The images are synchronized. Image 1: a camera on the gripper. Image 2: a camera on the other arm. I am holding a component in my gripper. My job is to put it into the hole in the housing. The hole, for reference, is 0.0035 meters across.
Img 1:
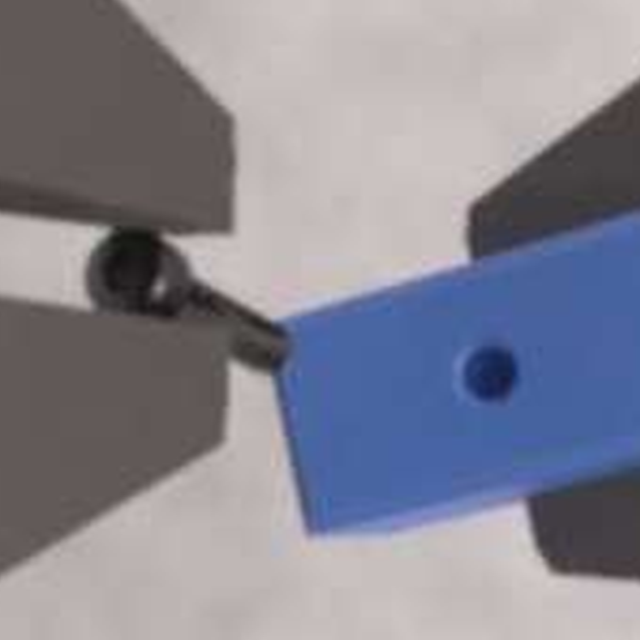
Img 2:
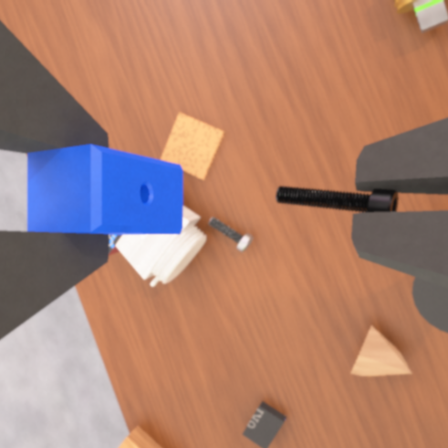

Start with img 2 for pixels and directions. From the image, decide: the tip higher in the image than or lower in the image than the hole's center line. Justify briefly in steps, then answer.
Tip at [279, 194], hole at [146, 193]
Gap along the axis ≈ 23.3 mm
Pushed straight in, it lands at [158, 201]
Its miss has a component of 8.1 px down in the image
Scale that way ≈ 5.33 px/mm
Offset = 8.1 / 5.33 = 1.5 mm
Final answer: lower
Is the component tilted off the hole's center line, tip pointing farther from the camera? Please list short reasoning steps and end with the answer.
If it were straight, the component would be seen about 71° from end-on
It's seen about 67° from end-on
Its rear end leans 71 - 67 = 4° closer to the camera, so its tip points farther from the camera
Final answer: yes
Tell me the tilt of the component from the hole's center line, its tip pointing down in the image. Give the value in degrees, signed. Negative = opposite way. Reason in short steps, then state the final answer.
Tip at [279, 194]
10 mm back along its center line: [342, 200]
If it were straight, that would be at [343, 190]
The difference has a component of 9.7 px down in the image
At about 6.53 px/mm, that's 9.7 / 6.53 = 1.5 mm
Its rear end leans asin(1.5 / 10) = 9° that way, so its tip points up in the image
Final answer: -9
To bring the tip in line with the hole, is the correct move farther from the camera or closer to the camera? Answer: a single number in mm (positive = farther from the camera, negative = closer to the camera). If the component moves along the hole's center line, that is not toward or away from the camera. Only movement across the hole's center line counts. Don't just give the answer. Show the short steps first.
Img 2: tip at [279, 194], hole at [146, 193]
Img 1: tip at [269, 350], hole at [485, 373]
Let g be the gap along the axis, d the offset away from img 2's camera, and s the offset downward in img 2
s ≈ 1.5 mm
In img 2 it looks 21.7 mm out along the axis: 0.84 g + 0.54 d = 21.7
In img 1 it looks 11.7 mm out along the axis: 0.34 g + 0.83 d + 0.45 s = 11.7
Solving: g = 23.5 mm, d = 3.7 mm
Final answer: -3.7
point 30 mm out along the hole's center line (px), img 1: [287, 343]
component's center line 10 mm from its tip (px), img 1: [189, 306]
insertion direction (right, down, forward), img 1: [0.47, 0.01, 0.88]
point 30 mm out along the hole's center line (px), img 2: [314, 182]
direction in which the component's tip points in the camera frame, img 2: [-0.75, -0.15, 0.65]
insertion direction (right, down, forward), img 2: [-0.79, 0.00, 0.61]
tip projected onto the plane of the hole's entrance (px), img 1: [423, 372]
